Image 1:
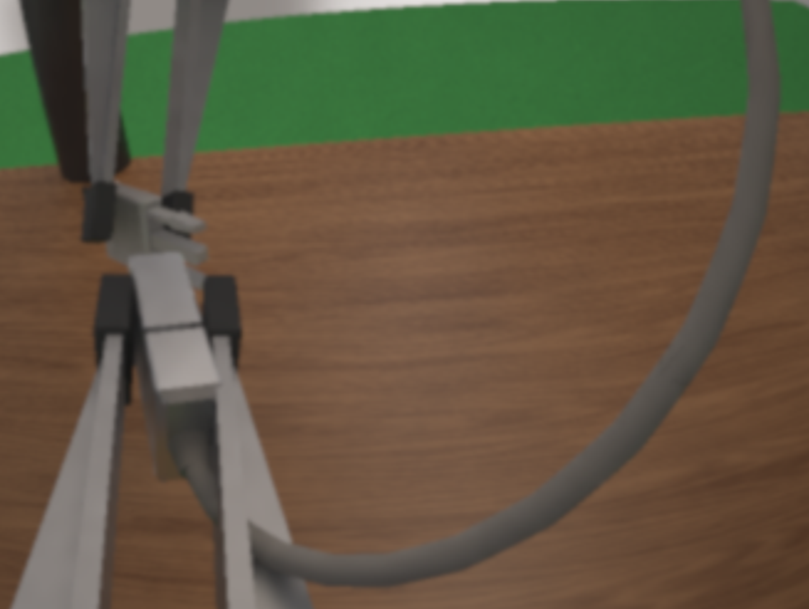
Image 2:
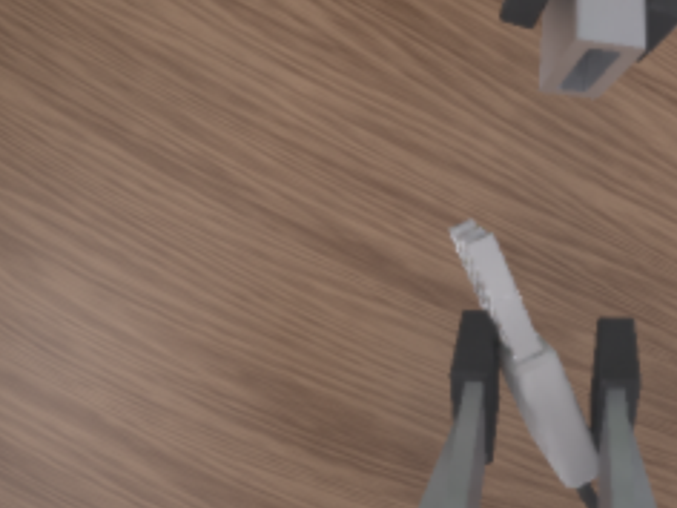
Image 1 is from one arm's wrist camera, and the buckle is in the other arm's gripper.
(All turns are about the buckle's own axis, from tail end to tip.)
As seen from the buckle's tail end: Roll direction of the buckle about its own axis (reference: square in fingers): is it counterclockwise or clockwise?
Clockwise
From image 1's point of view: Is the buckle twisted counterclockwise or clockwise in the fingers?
Counterclockwise
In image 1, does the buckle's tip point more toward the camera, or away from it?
Toward
